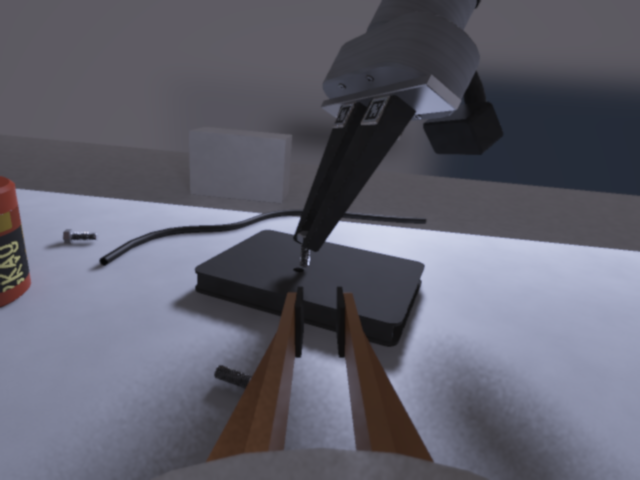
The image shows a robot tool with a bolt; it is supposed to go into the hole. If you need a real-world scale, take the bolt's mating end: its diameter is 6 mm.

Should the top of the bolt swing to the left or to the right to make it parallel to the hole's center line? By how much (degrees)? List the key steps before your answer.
Bottom at (304,265)
20 mm back along its center line: (306,236)
If it were straight, that would be at (306,235)
The difference has a component of 0.1 px to the left
At about 1.63 px/mm, that's 0.1 / 1.63 = 0.1 mm
Its top leans asin(0.1 / 20) = 0° that way
Final answer: 0°

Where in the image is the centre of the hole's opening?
(298,269)

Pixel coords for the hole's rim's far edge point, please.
(298,267)

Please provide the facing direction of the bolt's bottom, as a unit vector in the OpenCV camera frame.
[-0.08, 0.92, 0.39]

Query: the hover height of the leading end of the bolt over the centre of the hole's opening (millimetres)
2.8 mm

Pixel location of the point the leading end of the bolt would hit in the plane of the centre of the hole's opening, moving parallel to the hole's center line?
(303,269)
